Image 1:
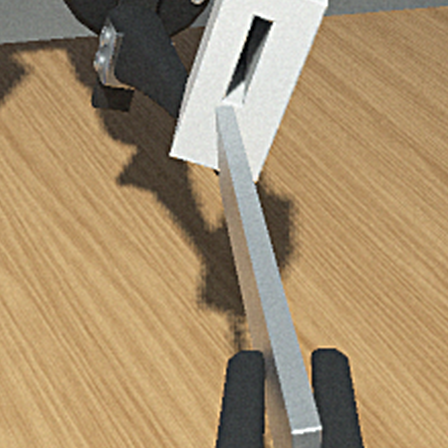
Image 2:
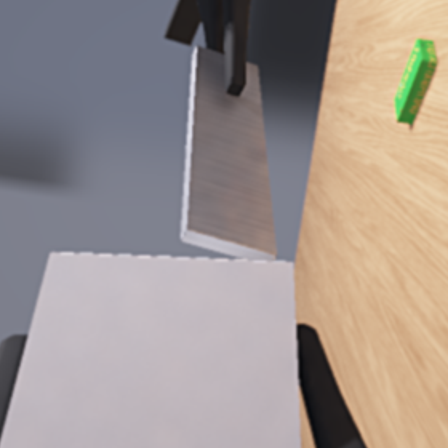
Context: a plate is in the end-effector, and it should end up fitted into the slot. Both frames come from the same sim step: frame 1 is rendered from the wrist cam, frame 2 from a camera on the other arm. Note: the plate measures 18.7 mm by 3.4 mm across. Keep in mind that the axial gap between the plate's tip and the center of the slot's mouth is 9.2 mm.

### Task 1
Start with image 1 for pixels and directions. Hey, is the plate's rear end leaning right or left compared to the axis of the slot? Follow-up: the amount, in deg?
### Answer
Right, 11°
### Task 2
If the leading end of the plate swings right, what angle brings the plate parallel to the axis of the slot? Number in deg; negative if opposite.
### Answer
11
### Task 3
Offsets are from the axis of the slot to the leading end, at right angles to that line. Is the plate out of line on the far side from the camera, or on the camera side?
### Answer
On the far side from the camera, 14.5 mm.
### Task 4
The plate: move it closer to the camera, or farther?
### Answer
Closer
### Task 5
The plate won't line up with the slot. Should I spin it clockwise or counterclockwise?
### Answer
Spin it 20° clockwise.
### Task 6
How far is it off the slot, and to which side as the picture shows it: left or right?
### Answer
2.4 mm to the left
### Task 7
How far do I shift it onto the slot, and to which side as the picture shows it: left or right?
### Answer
2.4 mm to the right
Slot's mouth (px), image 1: (248, 62)
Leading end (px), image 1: (225, 147)
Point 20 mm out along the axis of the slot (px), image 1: (243, 108)
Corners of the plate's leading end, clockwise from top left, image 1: (214, 106), (232, 104), (236, 186), (219, 188)
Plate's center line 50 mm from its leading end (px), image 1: (267, 319)
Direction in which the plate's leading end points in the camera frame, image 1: [-0.21, -0.48, 0.85]
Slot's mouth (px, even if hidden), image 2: (148, 282)
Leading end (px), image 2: (229, 248)
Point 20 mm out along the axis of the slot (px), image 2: (159, 200)
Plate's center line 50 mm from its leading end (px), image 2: (226, 113)
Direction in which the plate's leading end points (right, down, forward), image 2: [-0.02, 0.58, -0.82]
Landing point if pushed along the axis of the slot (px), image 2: (227, 288)
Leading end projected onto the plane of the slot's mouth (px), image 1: (228, 125)
